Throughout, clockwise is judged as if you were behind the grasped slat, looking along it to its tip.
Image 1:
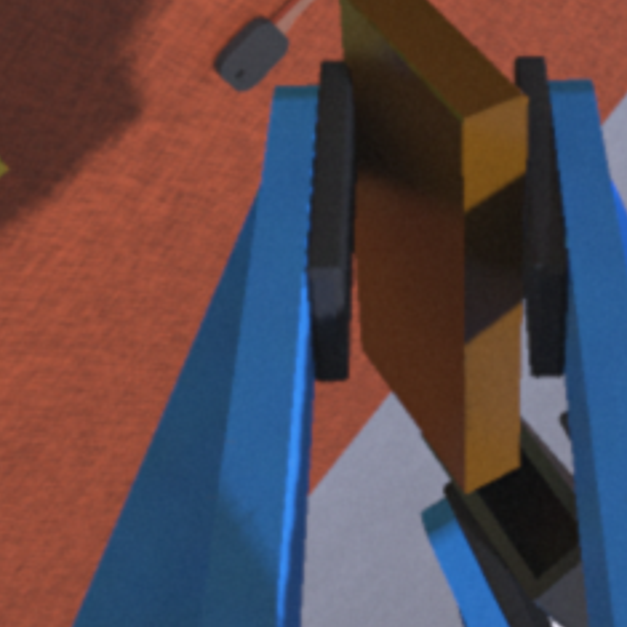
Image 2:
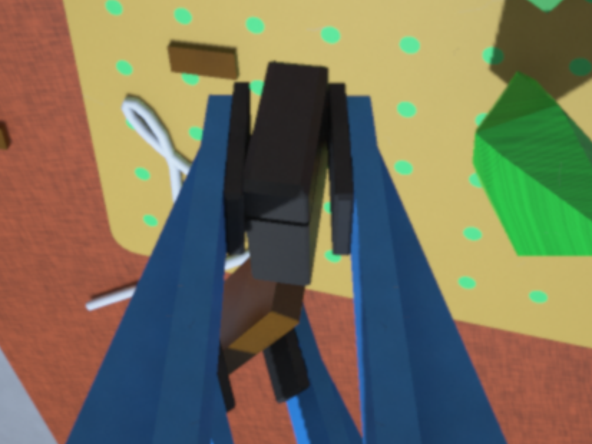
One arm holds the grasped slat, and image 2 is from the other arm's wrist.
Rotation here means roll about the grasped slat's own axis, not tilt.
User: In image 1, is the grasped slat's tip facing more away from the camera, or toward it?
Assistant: Away
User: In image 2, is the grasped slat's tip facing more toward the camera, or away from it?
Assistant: Toward
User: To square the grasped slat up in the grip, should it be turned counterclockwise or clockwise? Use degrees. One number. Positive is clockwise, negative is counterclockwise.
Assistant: 30
